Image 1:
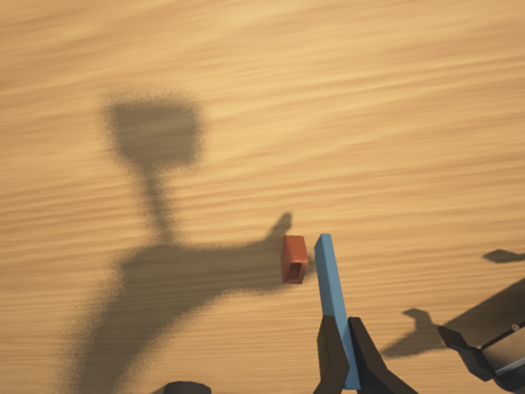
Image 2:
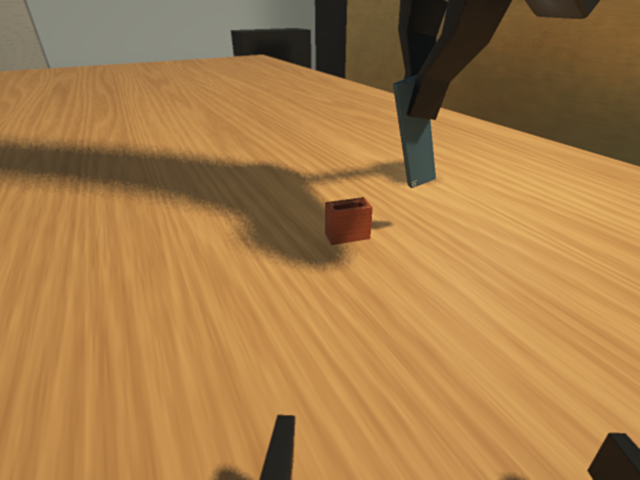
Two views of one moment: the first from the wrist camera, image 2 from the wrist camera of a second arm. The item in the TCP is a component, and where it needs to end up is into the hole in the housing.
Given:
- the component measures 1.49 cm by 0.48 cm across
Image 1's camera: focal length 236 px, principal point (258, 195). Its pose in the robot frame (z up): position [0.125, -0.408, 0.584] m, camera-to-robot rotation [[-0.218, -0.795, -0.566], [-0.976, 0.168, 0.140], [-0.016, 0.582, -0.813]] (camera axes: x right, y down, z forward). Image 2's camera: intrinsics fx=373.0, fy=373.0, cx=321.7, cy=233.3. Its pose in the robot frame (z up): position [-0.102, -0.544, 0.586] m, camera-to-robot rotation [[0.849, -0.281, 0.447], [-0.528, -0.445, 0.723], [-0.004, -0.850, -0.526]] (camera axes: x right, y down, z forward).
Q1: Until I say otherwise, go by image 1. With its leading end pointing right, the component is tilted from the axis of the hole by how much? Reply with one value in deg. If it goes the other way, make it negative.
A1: 4

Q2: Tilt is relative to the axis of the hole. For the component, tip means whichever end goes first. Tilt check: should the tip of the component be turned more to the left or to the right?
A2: left

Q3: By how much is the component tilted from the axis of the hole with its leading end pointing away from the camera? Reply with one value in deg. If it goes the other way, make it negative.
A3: -15

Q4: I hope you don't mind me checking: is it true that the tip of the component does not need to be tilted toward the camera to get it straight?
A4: Yes

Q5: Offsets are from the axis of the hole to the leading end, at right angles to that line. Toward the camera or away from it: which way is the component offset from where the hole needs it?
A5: Toward

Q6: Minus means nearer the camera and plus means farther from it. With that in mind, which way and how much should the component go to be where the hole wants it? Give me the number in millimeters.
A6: +35.3 mm

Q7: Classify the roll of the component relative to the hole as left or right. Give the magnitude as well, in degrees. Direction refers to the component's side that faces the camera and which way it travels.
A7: 0°

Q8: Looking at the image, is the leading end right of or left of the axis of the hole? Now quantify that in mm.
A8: 16.8 mm right

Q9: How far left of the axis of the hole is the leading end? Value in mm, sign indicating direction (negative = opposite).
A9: -16.8
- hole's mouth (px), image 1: (294, 273)
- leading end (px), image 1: (321, 241)
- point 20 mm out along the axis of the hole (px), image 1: (298, 305)
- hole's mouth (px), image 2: (348, 204)
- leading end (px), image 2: (421, 182)
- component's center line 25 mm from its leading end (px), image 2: (416, 138)
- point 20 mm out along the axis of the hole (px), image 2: (349, 168)
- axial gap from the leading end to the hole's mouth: 10.2 mm
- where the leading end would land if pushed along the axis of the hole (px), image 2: (419, 199)
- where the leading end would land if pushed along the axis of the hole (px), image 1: (317, 226)

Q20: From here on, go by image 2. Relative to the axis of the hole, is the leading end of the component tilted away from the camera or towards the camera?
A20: away

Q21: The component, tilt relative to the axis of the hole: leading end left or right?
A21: right
